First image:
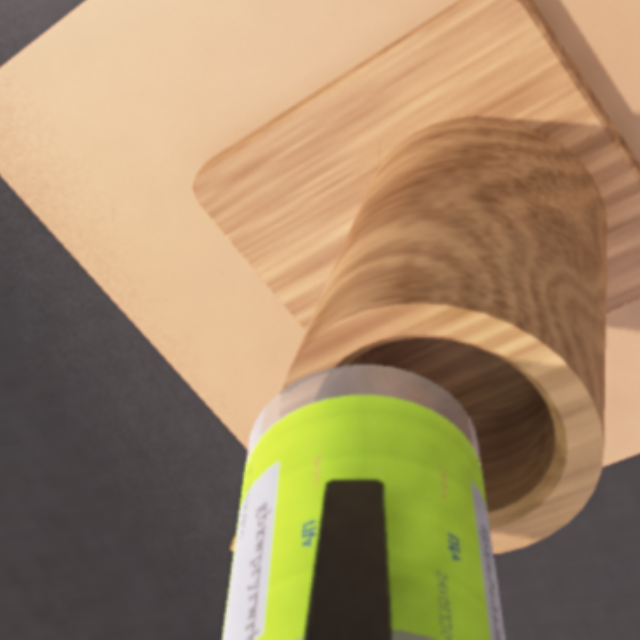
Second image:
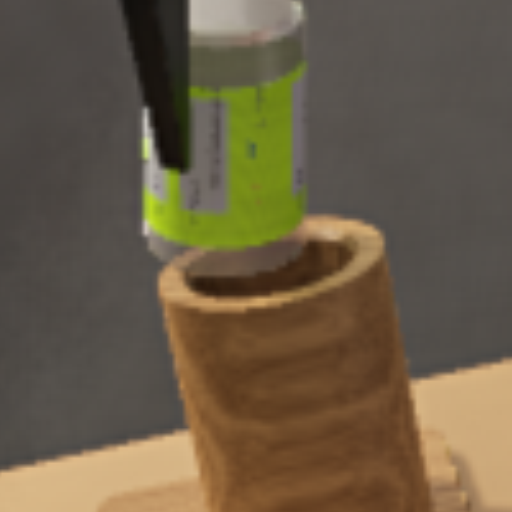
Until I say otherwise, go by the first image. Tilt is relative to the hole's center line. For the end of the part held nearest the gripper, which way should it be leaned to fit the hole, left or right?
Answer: left

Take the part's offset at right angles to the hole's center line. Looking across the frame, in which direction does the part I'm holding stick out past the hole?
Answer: To the left.

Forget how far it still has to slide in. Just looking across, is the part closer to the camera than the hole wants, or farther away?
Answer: farther away

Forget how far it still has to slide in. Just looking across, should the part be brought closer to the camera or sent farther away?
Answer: closer
